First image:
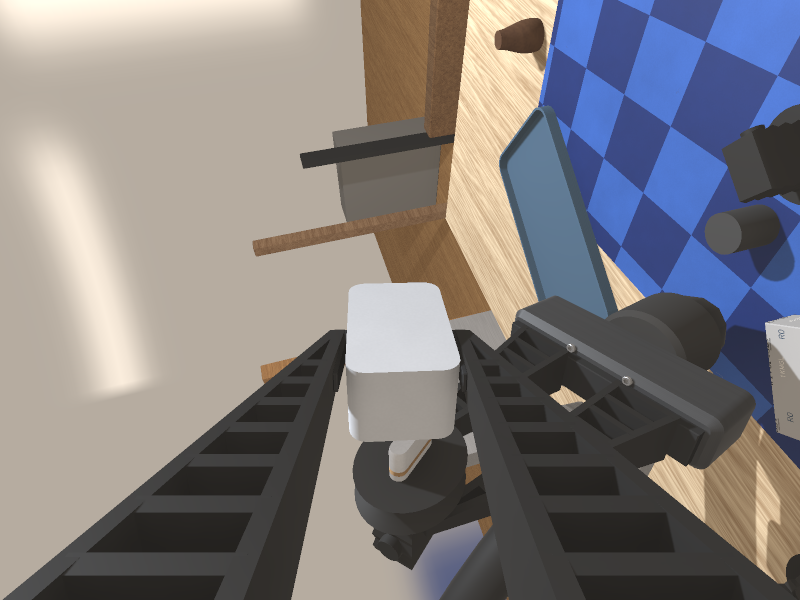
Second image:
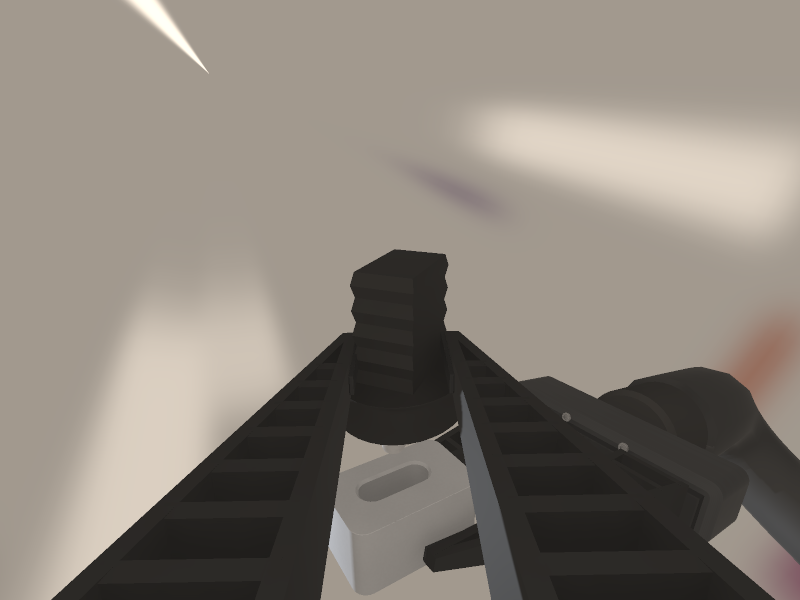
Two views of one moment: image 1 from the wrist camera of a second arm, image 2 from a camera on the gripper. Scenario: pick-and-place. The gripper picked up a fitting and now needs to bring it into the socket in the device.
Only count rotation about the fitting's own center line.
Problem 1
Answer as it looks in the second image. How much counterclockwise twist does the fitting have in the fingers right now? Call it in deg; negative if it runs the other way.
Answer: -23
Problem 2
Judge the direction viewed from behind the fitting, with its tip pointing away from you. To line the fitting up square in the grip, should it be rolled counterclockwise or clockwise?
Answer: Counterclockwise
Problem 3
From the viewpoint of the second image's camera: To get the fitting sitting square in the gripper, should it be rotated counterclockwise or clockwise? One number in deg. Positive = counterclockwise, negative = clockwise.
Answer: 23
